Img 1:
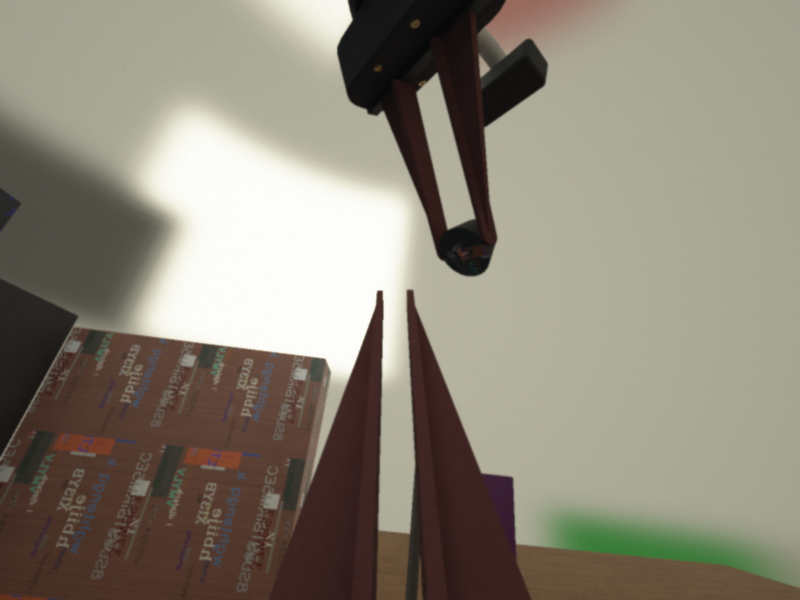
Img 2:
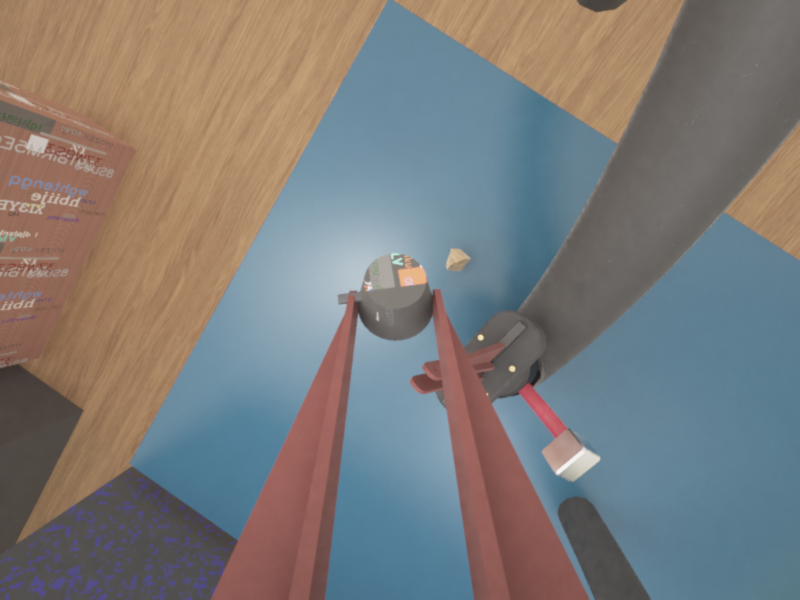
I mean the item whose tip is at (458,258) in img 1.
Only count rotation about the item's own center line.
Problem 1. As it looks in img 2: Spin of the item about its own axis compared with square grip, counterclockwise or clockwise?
Counterclockwise
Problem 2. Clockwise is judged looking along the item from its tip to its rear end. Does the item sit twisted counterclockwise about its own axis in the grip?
No
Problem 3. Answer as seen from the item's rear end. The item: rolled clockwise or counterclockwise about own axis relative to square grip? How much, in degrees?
Counterclockwise, 8 degrees
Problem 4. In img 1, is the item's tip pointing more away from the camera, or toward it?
Toward
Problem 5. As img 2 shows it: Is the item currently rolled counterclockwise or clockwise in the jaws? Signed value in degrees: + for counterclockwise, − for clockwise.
8
